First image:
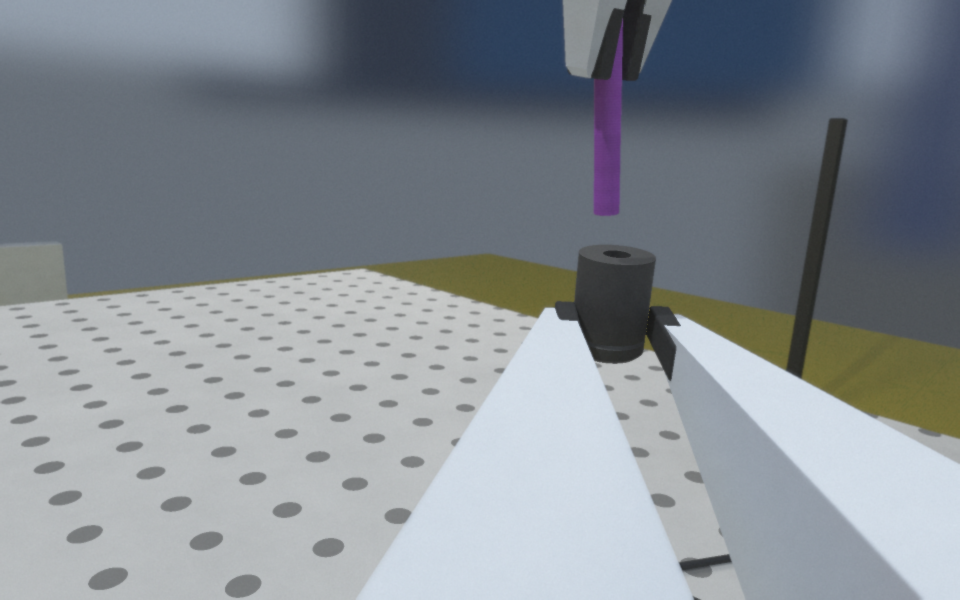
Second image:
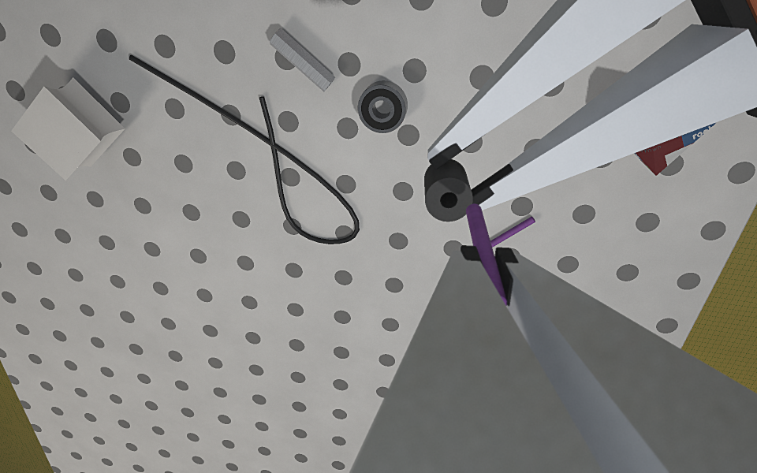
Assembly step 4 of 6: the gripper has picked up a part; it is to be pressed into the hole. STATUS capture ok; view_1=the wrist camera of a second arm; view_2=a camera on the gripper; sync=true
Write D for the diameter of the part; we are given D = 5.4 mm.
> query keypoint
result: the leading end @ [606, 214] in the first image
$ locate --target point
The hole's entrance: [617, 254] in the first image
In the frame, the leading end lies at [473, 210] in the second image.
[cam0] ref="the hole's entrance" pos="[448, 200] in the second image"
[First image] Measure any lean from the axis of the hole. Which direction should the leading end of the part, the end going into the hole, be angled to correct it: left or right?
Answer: left

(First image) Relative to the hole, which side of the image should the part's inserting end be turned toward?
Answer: Left

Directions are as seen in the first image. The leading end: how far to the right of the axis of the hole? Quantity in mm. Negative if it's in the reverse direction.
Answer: -3

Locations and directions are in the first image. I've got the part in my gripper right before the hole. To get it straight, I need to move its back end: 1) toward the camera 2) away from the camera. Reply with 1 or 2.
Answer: 1

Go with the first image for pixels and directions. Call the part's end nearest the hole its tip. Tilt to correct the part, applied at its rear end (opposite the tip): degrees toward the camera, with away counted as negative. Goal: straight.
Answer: 2°

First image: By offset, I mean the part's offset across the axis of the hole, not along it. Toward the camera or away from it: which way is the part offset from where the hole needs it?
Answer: Toward

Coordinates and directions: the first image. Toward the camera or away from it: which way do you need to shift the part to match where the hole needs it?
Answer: Away
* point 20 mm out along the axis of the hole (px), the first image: [627, 165]
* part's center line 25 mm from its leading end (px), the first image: [607, 90]
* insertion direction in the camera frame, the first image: [-0.03, 0.94, 0.34]
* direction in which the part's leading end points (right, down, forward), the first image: [0.05, 0.96, 0.29]
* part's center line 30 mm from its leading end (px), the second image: [485, 260]
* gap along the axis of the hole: 10 mm
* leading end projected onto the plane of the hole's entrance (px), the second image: [470, 198]
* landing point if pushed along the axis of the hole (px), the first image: [601, 261]
